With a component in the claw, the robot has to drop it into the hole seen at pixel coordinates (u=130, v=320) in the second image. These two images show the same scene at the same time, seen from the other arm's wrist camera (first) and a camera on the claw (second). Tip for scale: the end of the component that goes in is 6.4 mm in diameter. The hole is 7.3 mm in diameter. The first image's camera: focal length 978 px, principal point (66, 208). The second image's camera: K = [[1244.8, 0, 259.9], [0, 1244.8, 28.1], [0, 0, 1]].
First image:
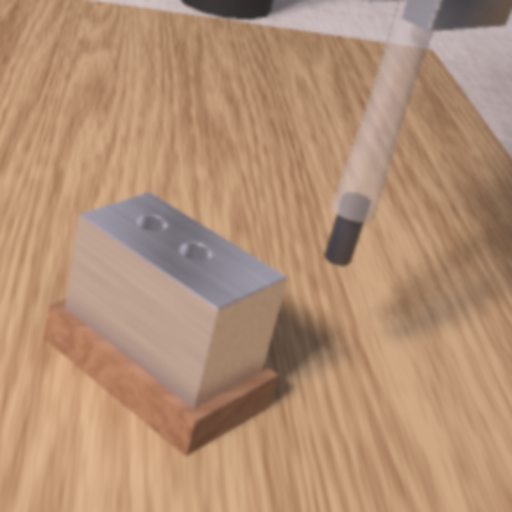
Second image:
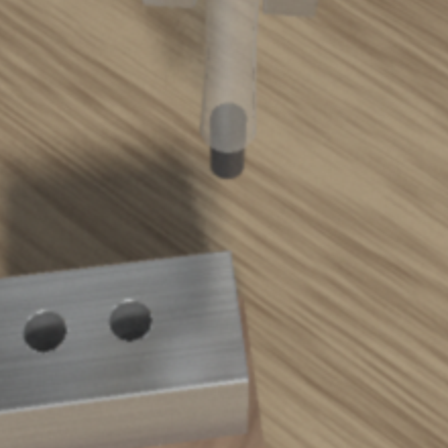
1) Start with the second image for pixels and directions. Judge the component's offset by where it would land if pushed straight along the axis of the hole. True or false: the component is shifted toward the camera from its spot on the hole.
False

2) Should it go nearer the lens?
Yes

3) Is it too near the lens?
No

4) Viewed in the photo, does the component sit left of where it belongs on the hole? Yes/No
No

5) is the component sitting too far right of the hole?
yes
